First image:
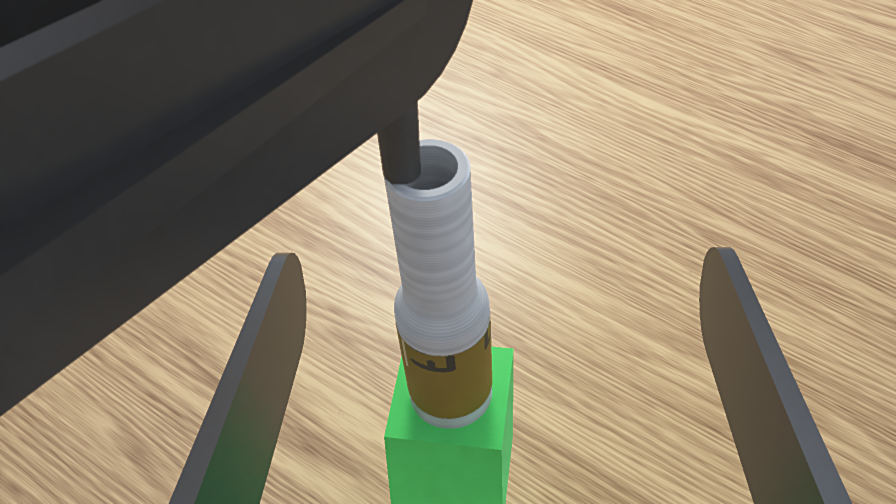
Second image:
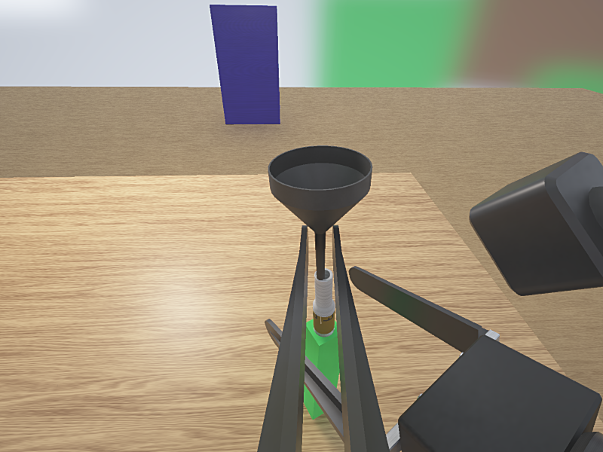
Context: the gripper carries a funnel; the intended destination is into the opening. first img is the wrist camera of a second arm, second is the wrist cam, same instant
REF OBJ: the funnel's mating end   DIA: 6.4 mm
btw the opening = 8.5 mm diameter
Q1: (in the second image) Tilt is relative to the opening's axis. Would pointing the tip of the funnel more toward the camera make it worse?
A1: Yes

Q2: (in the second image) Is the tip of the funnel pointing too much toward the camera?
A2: Yes

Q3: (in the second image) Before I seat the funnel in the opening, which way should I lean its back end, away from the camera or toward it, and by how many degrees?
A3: Toward the camera, by 3 degrees.

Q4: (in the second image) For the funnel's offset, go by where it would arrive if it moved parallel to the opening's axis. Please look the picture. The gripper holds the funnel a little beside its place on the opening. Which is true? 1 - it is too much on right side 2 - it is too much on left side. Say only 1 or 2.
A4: 2

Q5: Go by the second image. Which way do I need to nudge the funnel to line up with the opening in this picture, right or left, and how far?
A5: Right, 2.0 mm

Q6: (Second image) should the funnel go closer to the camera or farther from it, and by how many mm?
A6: farther from the camera, 2.8 mm
